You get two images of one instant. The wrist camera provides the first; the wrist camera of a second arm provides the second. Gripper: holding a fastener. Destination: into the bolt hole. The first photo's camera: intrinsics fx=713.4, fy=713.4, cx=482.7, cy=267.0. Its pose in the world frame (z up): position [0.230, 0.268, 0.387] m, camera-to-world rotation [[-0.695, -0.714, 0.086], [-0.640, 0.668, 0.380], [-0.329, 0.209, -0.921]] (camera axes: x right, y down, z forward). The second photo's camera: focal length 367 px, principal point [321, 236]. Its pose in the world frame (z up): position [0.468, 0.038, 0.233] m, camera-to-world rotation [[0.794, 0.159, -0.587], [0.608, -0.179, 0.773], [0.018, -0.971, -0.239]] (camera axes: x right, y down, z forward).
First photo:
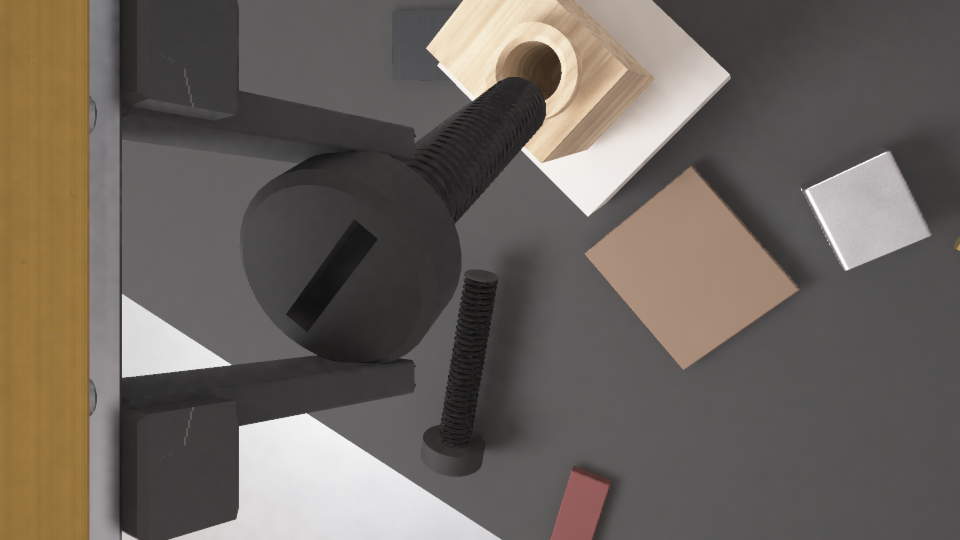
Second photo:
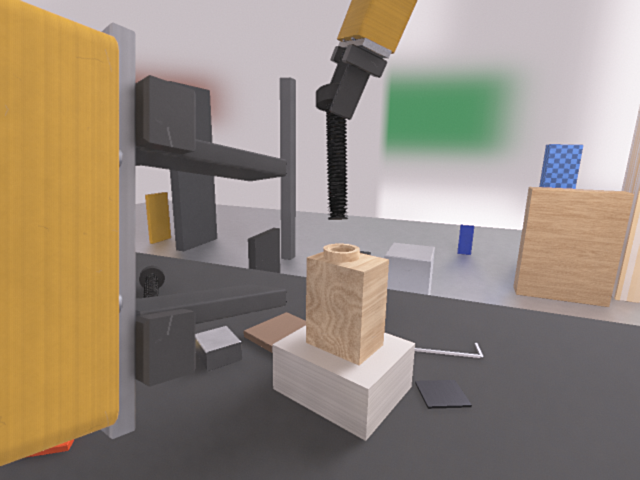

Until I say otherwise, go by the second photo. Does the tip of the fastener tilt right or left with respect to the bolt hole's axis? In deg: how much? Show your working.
Tip at [337, 219]
50 mm back along its center line: [337, 165]
If it were straight, that would be at [339, 164]
The difference has a component of 2.6 px left
At about 1.1 px/mm, that's 2.6 / 1.1 = 2.4 mm
Its rear end leans asin(2.4 / 50) = 3° that way, so its tip points right
Answer: Right, 3°
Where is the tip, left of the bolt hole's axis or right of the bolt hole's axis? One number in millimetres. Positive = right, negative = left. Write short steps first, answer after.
Tip at [337, 219], bolt hole at [341, 248]
Gap along the axis ≈ 24.4 mm
Pushed straight in, it lands at [337, 244]
Its miss has a component of 4.4 px left
Scale that way ≈ 1.08 px/mm
Offset = 4.4 / 1.08 = 4.1 mm
Answer: -4.1
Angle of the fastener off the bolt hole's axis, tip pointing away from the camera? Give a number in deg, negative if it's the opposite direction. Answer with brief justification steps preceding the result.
If it were straight, the fastener would be seen about 79° from end-on
It's seen about 92° from end-on
Its rear end leans 92 - 79 = 13° farther from the camera, so its tip points closer to the camera
Answer: -13
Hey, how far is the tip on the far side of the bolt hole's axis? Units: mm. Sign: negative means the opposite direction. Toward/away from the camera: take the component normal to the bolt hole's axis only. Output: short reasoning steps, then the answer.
The second photo: tip at [337, 219], bolt hole at [341, 248]
The first photo: tip at [516, 107], bolt hole at [530, 72]
Let g be the gap along the axis, d the offset away from the second photo's camera, and s the offset to the right in the second photo
s ≈ -4.1 mm
In the second photo it looks 26.5 mm out along the axis: 0.96 g + 0.27 d = 26.5
In the first photo it looks 11.1 mm across the axis (down is positive): 1.0 d + 0.02 s = 11.1
Solving: g = 24.5 mm, d = 11.2 mm
Answer: 11.2
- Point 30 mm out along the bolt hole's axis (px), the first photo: [503, 68]
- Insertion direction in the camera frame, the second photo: [-0.02, 0.97, 0.24]
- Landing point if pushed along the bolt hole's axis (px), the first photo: [536, 107]
